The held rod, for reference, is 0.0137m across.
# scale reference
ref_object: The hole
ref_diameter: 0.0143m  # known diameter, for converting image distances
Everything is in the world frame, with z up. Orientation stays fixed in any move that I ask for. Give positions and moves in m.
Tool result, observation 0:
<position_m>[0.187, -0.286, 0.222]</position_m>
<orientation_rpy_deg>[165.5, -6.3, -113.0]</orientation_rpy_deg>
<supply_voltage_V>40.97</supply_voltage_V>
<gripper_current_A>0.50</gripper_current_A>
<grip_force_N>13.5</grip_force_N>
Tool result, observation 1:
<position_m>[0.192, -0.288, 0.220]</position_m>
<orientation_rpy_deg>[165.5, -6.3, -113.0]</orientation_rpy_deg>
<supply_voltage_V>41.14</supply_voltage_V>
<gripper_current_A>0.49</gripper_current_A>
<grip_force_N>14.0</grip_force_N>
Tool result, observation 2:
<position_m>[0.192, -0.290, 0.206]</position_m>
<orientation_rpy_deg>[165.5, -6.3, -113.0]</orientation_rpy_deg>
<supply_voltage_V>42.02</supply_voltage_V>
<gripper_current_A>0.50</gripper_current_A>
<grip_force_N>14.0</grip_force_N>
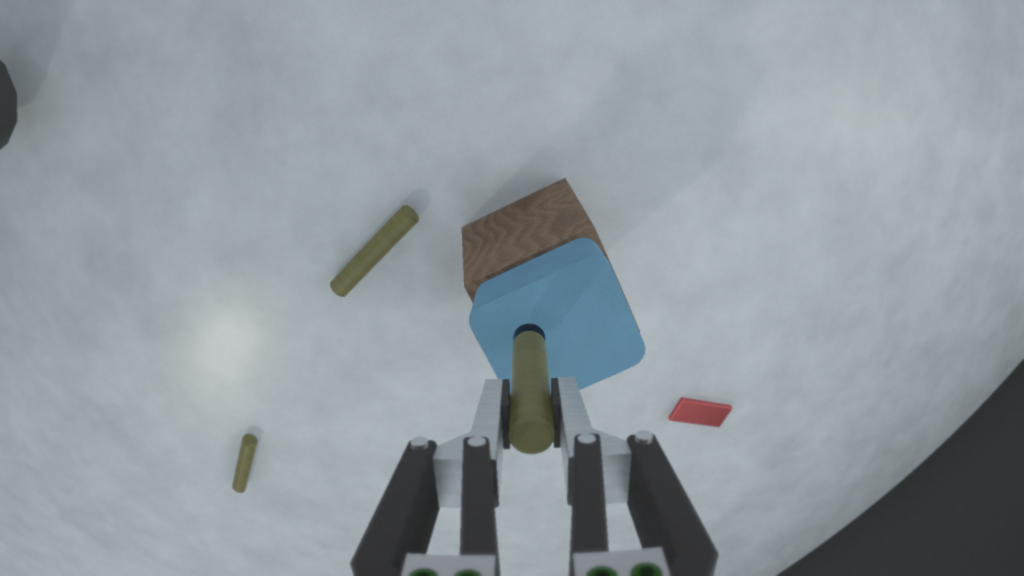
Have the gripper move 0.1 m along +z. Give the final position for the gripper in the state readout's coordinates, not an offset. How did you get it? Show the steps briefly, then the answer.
Now at [0.192, -0.290, 0.206]
Move by [0.000, 0.000, 0.100]
x: 0.192 + 0.000 = 0.192
y: -0.290 + 0.000 = -0.290
z: 0.206 + 0.100 = 0.306
So: [0.192, -0.290, 0.306]

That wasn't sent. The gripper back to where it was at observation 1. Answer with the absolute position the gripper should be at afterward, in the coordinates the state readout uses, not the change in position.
[0.192, -0.288, 0.220]
